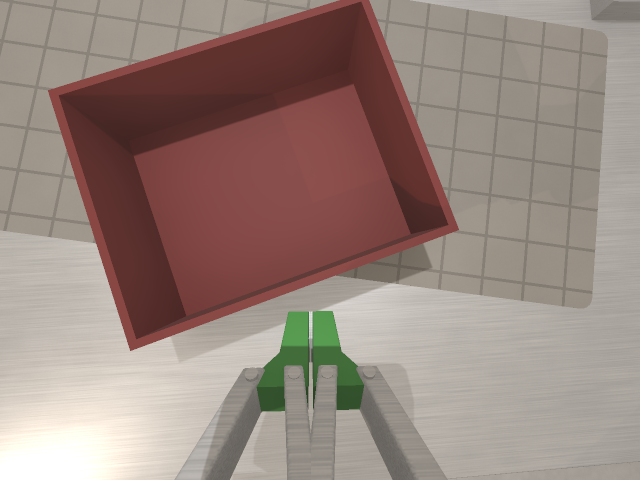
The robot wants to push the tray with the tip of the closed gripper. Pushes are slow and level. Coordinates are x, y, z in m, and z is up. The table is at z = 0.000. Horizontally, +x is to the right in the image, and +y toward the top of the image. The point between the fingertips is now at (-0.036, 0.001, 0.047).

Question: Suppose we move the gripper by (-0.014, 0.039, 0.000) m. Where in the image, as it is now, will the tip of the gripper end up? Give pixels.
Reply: (281, 242)

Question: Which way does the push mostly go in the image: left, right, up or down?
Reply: up

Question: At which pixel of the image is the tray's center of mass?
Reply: (266, 181)

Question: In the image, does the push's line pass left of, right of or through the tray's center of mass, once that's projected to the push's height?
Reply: Through it

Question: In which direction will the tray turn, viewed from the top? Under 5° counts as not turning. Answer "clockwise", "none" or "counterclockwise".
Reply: none

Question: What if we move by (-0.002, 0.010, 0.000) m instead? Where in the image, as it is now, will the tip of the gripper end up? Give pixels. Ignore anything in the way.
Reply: (305, 302)

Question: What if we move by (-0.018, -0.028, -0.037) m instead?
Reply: (280, 357)

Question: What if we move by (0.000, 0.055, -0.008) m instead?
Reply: (310, 212)

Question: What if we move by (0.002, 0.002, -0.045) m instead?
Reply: (314, 304)

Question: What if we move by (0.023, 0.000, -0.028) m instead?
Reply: (349, 311)

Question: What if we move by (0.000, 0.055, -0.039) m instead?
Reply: (310, 219)

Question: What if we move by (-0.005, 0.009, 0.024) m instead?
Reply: (297, 316)
